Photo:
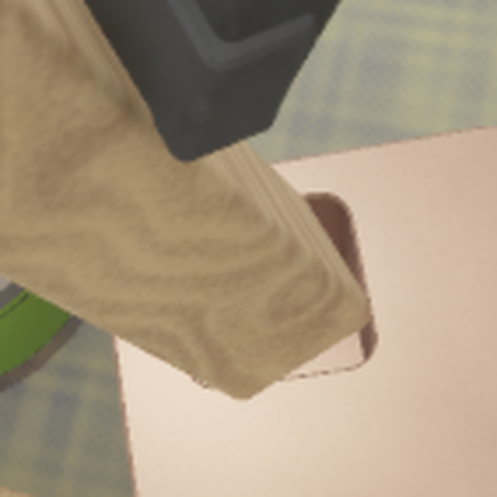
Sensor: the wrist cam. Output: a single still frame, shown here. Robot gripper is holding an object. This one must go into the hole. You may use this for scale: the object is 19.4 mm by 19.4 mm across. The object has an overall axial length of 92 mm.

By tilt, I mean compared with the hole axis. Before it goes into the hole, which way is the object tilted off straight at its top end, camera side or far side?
Camera side
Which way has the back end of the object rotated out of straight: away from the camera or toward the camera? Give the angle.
Toward the camera, 2°
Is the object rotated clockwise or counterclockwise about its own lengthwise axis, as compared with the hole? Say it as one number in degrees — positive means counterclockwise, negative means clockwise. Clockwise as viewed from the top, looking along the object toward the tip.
+20
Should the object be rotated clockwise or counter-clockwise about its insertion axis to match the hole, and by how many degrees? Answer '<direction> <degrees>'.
clockwise 20
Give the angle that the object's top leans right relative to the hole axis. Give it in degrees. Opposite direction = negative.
-17
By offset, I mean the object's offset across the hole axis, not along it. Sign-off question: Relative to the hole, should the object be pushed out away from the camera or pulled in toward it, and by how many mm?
Out away from the camera, 2.9 mm
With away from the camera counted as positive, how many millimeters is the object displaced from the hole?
-2.9 mm
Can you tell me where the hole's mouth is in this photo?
(269, 289)
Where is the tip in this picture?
(268, 297)
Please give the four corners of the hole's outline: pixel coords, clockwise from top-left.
(165, 220), (344, 190), (378, 362), (192, 390)
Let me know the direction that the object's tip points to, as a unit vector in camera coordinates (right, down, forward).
[0.47, 0.26, 0.84]
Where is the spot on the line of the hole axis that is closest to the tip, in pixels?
(267, 273)
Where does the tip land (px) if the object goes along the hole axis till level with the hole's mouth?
(270, 312)
